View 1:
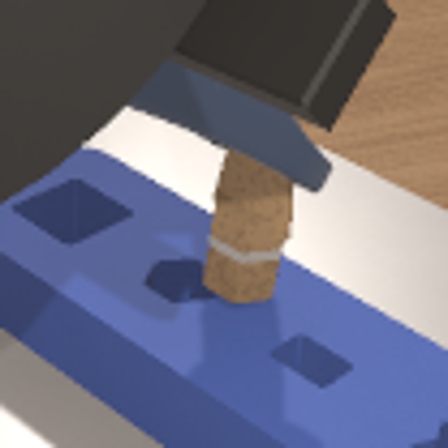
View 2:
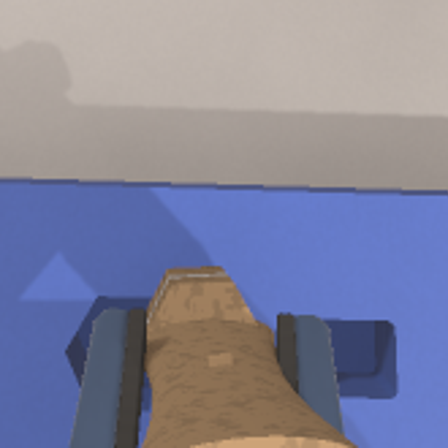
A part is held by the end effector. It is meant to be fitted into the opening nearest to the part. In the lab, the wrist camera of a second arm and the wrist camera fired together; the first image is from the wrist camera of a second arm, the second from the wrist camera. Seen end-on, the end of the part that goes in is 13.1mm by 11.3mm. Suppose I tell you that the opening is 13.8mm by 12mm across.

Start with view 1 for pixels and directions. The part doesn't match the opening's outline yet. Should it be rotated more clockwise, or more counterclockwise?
It should be rotated more clockwise.
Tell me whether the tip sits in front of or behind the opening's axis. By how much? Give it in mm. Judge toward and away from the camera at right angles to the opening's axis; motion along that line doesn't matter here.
2.3 mm in front
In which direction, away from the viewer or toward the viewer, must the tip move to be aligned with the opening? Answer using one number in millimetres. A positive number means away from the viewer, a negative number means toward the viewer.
+2.3
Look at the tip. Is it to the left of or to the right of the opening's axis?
right
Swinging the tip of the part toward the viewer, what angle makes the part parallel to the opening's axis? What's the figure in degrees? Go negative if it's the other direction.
+1
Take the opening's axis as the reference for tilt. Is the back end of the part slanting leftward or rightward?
It slants rightward.
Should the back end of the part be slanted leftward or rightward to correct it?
It should be slanted leftward.
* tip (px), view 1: [240, 281]
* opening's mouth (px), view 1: [183, 280]
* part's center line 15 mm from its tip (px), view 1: [253, 206]
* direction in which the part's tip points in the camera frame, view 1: [-0.12, 0.82, 0.56]
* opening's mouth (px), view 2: [122, 352]
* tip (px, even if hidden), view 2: [194, 319]
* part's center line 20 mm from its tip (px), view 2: [207, 352]
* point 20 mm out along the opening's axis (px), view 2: [111, 397]
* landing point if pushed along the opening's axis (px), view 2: [194, 315]
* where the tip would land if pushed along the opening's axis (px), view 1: [238, 293]
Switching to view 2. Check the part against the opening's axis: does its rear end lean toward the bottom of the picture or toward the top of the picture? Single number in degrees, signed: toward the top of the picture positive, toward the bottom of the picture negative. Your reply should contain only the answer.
+1
